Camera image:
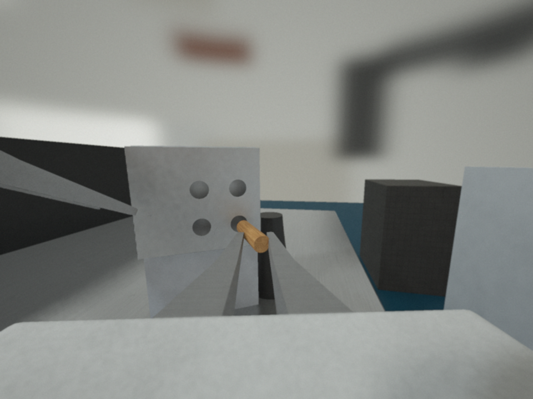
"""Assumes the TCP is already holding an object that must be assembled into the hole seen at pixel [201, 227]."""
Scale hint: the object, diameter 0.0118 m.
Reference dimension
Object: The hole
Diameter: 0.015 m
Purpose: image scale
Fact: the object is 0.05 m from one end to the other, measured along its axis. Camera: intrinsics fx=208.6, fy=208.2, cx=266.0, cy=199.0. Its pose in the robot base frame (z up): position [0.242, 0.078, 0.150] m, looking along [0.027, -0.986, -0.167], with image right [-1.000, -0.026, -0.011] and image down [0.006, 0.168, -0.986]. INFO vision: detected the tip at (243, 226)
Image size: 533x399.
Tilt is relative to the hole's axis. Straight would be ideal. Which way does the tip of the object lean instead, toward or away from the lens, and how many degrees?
Away from the lens, 2°
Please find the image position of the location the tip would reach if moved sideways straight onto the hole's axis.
(201, 228)
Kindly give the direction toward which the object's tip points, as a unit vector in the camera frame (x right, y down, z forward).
[-0.34, -0.10, 0.94]
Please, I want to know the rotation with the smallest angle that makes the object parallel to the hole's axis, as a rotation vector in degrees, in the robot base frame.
[-3, -1, -3]
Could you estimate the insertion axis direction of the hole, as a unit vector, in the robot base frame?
[0.32, -0.95, 0.00]
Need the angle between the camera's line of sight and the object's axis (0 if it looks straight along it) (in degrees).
19
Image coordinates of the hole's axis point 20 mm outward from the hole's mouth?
(201, 234)
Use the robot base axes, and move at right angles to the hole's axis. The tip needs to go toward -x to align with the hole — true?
No
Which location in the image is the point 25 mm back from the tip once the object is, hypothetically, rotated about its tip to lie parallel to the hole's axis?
(249, 236)
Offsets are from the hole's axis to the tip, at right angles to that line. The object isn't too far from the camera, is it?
Yes, it is.
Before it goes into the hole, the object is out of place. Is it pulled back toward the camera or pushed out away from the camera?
Pushed out
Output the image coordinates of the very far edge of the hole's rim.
(204, 235)
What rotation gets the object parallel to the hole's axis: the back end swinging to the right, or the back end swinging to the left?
Left
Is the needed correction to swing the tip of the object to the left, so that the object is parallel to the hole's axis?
No
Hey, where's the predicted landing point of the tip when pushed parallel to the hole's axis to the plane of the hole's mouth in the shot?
(242, 225)
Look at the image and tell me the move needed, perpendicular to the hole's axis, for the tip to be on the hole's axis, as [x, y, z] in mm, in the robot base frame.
[32.2, 10.7, 1.9]
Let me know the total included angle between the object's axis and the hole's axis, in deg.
5
